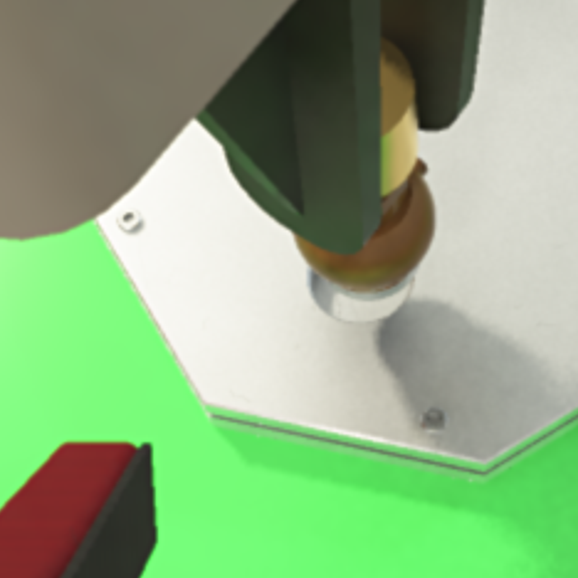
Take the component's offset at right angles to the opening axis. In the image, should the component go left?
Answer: Yes
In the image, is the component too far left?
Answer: No
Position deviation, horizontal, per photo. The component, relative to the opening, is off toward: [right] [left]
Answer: Right
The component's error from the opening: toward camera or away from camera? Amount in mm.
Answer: Toward camera, 3.4 mm.
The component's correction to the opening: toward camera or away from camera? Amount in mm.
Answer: Away from camera, 3.4 mm.
